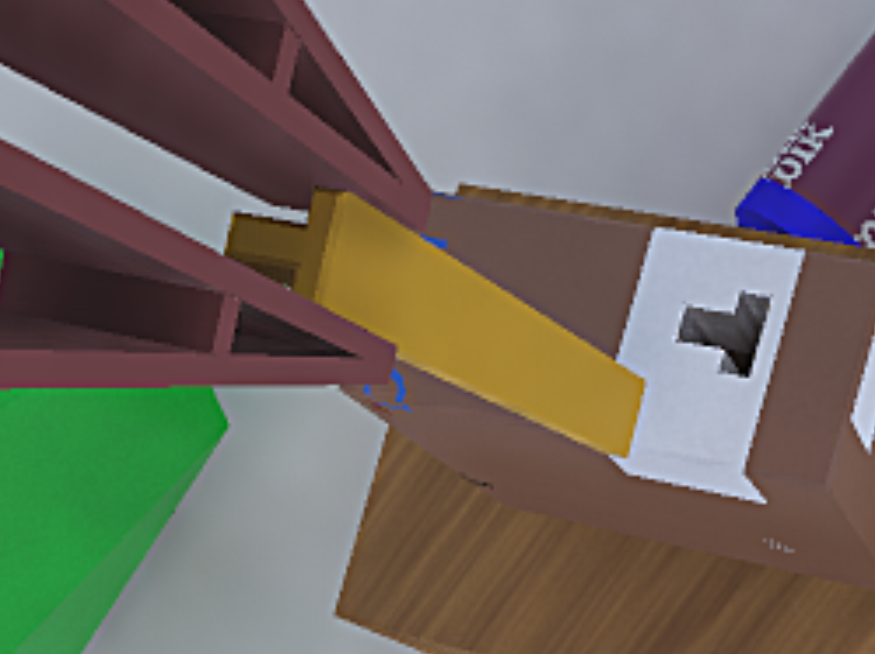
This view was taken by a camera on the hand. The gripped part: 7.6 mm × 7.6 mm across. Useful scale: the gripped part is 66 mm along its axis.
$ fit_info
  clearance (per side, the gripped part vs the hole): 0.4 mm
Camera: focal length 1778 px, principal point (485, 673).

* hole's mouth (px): (719, 329)
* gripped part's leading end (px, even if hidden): (601, 413)
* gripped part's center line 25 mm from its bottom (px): (511, 365)
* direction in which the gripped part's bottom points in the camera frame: [0.36, 0.02, 0.93]
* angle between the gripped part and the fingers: 0 deg
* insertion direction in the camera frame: [0.33, 0.14, 0.93]
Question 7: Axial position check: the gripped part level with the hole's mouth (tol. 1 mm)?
no
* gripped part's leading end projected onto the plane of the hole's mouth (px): (631, 443)
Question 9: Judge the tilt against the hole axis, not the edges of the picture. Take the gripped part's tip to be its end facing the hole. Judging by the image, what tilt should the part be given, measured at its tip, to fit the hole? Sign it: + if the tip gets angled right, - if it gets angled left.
-2°
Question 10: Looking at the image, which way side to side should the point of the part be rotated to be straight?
Left
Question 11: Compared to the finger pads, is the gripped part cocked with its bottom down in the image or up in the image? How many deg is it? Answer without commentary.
0 deg
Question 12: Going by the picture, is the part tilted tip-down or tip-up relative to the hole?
tip-up
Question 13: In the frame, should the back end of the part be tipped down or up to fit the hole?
up
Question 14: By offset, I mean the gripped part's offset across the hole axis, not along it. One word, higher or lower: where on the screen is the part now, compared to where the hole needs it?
lower
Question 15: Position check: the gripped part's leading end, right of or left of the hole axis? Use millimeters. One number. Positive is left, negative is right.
9
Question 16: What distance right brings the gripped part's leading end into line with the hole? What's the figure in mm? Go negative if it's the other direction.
9
